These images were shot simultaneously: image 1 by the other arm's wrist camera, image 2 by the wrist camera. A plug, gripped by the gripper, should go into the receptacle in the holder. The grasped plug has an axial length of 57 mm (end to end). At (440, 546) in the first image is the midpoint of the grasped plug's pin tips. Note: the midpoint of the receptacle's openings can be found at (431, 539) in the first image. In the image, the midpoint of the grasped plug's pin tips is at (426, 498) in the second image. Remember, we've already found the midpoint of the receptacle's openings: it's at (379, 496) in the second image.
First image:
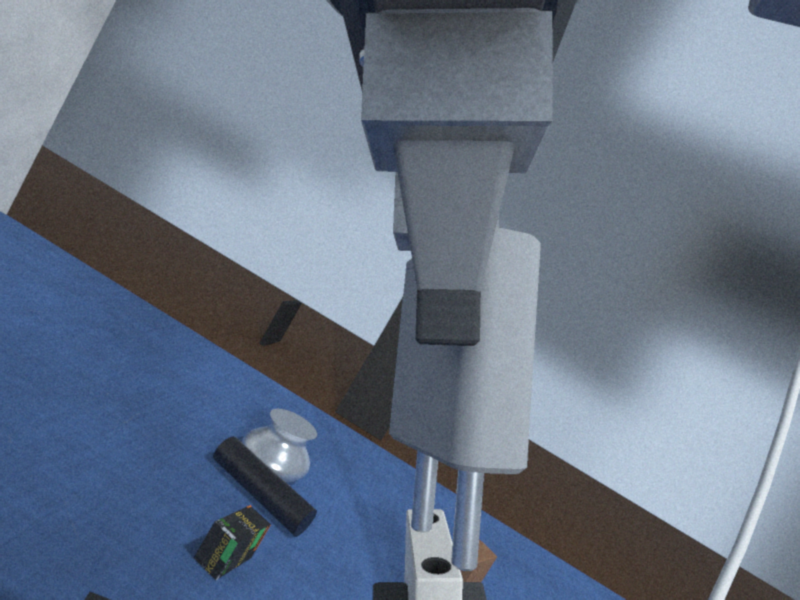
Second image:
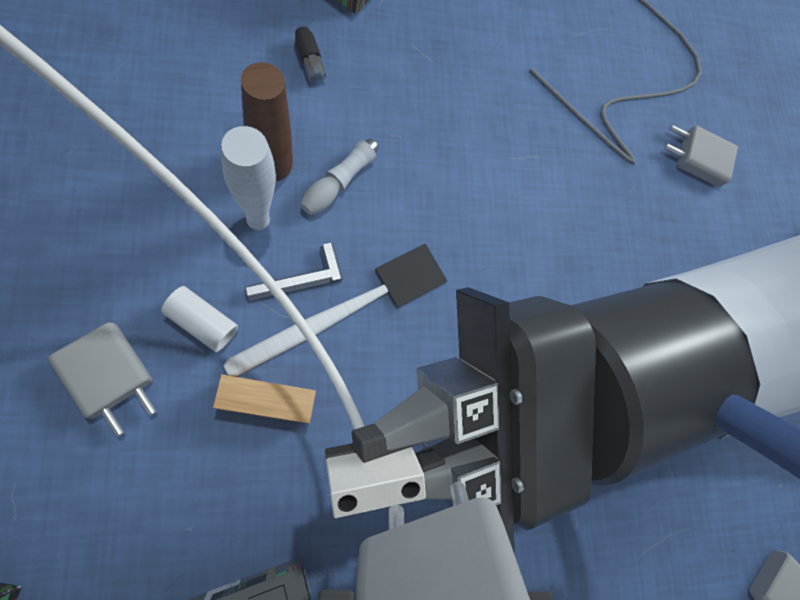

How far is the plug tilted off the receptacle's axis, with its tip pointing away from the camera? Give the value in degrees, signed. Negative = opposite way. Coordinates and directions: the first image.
-11
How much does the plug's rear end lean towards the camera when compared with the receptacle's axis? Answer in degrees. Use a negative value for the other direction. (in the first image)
-11
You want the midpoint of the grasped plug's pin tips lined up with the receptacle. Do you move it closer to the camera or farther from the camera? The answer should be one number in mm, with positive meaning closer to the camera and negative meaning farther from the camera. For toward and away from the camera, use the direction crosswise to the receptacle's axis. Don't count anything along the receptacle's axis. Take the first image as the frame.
-13
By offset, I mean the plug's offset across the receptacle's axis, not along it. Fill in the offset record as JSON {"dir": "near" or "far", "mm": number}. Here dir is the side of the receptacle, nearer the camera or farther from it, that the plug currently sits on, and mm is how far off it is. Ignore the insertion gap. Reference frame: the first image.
{"dir": "near", "mm": 13}
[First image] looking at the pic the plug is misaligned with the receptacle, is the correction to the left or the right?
to the left
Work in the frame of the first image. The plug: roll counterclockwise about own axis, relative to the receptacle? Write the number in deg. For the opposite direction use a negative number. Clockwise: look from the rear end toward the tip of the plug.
+17
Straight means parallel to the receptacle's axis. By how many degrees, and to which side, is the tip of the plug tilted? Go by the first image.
3° to the left
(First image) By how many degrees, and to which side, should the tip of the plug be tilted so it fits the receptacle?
3° to the right
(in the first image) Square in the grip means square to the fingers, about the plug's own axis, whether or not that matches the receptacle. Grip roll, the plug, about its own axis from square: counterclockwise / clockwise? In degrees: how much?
counterclockwise, 24 degrees
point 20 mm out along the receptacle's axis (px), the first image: (433, 446)
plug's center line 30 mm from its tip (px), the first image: (454, 383)
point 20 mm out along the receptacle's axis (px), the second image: (393, 545)
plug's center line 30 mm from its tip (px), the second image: (436, 575)
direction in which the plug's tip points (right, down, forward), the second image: [-0.02, -0.20, 0.98]
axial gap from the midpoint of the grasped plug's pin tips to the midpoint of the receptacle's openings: 6 mm
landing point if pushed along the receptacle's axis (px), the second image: (421, 487)
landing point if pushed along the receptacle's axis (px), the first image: (439, 576)
